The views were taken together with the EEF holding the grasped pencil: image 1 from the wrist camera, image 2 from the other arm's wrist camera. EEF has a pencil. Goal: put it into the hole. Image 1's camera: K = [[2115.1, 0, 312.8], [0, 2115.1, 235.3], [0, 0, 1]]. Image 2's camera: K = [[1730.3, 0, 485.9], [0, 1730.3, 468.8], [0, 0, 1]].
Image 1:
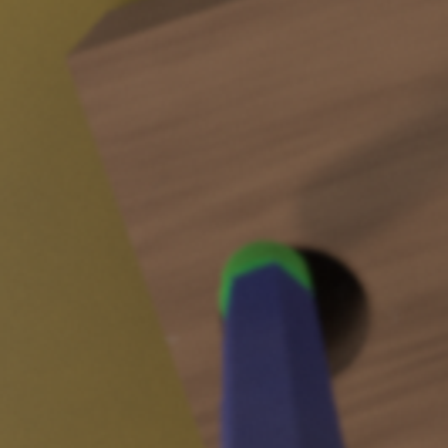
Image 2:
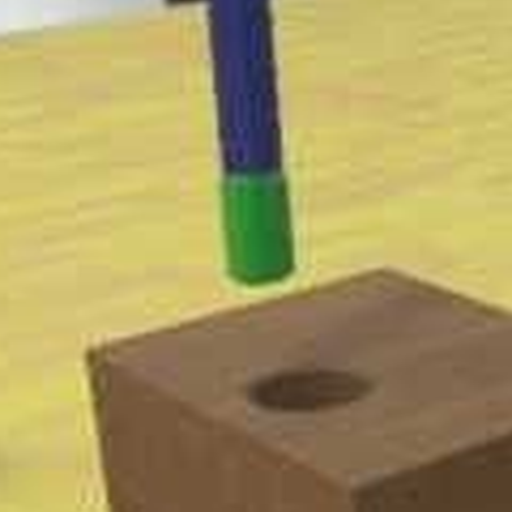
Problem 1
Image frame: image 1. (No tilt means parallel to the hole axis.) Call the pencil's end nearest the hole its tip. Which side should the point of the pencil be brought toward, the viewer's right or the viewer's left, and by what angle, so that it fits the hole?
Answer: The viewer's right, 2°

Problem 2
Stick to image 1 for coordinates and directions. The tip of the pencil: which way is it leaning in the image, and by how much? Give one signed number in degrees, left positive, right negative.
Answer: 2°

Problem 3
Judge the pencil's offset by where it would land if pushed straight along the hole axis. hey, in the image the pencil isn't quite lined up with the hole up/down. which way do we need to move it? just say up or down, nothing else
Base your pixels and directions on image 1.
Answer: down

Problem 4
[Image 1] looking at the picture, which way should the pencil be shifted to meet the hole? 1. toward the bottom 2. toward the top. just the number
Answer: 1

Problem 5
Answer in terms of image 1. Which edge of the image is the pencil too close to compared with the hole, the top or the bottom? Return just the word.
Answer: top

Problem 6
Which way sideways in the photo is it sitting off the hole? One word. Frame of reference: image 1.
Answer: left

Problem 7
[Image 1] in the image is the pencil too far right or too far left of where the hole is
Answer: too far left

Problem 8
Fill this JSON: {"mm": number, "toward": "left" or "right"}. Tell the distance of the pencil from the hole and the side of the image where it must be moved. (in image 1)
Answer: {"mm": 3, "toward": "right"}

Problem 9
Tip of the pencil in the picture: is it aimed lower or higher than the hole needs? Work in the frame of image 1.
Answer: lower
